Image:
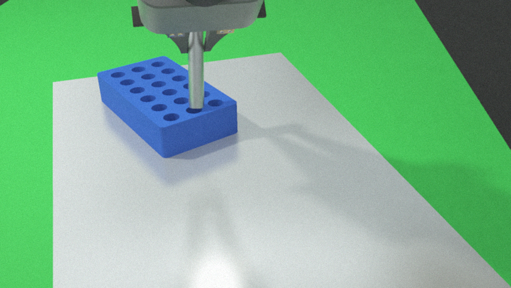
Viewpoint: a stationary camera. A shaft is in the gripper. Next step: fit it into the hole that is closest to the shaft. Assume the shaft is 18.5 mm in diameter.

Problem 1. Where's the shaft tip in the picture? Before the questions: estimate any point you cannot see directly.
(196, 106)
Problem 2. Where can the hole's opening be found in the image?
(194, 109)
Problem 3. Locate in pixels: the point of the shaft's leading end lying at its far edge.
(196, 105)
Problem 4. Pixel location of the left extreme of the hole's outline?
(185, 110)
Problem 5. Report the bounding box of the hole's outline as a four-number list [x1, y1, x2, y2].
[185, 106, 202, 113]
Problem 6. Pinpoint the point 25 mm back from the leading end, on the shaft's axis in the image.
(196, 86)
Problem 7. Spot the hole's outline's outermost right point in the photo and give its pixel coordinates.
(202, 109)
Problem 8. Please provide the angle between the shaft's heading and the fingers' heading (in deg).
65
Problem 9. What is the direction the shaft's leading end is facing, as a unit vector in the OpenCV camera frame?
[-0.02, 0.96, 0.28]
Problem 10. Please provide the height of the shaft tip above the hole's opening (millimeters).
2.6
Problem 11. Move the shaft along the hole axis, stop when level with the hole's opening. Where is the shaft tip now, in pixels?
(196, 108)
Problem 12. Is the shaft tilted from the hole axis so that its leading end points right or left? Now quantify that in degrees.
3° left
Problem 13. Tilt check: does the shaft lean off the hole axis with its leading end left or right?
left
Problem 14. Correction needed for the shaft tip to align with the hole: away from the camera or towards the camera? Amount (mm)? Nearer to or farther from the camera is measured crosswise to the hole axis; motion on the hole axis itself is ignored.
Unclear from this view: probably between 11.0 mm towards and 1.0 mm away. A closer look or another angle would help.
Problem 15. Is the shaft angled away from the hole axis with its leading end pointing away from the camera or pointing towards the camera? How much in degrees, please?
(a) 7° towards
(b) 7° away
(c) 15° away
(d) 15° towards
d
